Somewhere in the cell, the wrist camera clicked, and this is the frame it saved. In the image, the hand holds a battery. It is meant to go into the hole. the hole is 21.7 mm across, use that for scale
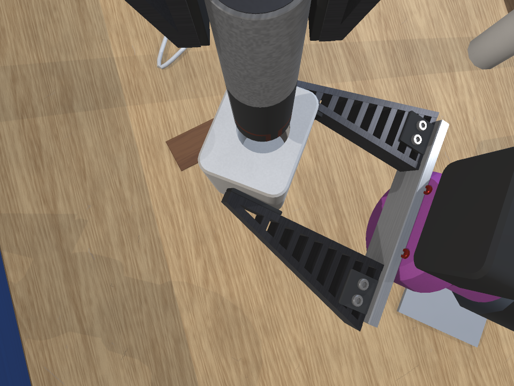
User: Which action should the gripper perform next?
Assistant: It's lined up and straight, so push it straight in.
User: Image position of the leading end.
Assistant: (262, 114)
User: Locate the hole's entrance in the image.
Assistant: (263, 127)
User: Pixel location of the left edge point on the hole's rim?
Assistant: (236, 128)
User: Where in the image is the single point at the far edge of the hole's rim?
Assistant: (262, 101)
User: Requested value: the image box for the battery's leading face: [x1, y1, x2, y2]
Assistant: [233, 87, 291, 142]
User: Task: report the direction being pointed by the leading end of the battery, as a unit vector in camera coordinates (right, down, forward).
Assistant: [0.03, 0.16, 0.99]
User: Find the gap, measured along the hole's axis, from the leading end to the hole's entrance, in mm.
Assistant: 14 mm
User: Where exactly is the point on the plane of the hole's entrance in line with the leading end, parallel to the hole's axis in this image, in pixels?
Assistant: (263, 127)
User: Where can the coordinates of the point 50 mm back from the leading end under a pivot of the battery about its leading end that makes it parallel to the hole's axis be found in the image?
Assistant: (259, 32)
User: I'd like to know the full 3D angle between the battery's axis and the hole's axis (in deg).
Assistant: 0.0°
